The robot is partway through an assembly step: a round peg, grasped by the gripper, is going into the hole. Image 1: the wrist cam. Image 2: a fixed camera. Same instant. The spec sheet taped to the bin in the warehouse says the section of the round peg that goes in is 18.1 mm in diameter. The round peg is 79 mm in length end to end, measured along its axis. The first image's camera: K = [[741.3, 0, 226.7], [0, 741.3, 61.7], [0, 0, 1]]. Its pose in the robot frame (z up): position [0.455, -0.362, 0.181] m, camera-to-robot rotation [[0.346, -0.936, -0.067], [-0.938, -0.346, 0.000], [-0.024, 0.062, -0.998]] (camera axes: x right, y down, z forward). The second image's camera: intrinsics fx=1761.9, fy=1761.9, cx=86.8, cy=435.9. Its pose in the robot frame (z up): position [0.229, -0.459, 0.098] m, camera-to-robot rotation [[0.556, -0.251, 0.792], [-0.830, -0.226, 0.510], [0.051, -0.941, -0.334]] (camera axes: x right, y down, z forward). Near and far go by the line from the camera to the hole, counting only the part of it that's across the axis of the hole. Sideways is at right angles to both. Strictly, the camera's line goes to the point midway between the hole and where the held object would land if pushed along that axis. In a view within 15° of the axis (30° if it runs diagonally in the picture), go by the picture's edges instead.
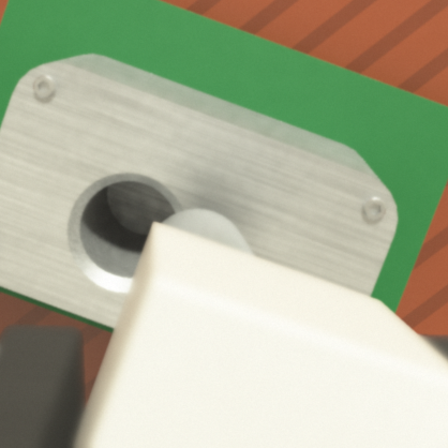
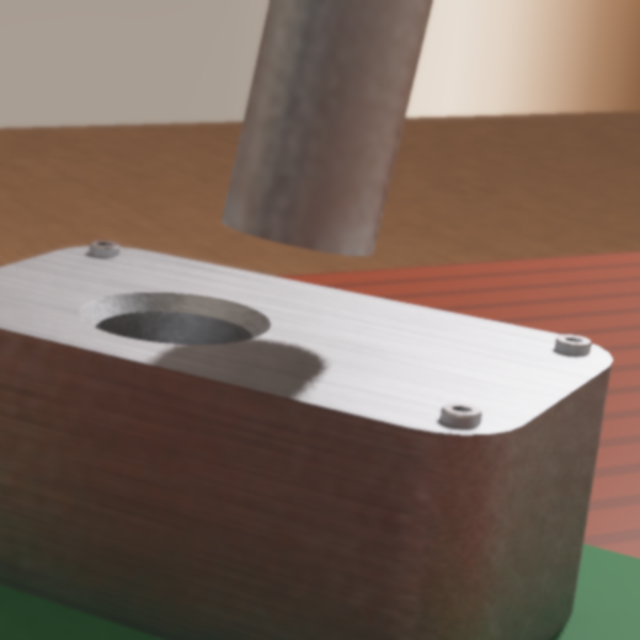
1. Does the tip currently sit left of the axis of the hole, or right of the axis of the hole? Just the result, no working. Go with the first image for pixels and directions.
Right

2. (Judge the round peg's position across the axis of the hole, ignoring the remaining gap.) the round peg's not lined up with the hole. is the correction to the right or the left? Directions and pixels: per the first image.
to the left

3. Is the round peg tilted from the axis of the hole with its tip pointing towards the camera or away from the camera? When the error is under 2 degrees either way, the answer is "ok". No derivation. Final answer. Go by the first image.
Away

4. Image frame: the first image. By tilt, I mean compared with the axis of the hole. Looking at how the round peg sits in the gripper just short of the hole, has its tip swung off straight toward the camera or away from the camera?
Its tip has swung 8.4° away from the camera.

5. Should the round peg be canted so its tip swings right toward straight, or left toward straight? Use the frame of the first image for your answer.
Right

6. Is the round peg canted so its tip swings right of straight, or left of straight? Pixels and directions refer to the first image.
Left
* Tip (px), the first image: (196, 260)
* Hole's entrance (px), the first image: (127, 232)
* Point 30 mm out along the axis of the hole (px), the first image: (96, 290)
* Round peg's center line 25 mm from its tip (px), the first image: (206, 298)
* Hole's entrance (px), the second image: (174, 317)
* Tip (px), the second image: (297, 237)
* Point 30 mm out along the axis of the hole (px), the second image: (192, 67)
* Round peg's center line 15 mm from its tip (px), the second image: (326, 109)
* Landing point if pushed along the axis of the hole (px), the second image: (288, 333)
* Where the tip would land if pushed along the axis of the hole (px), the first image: (200, 240)
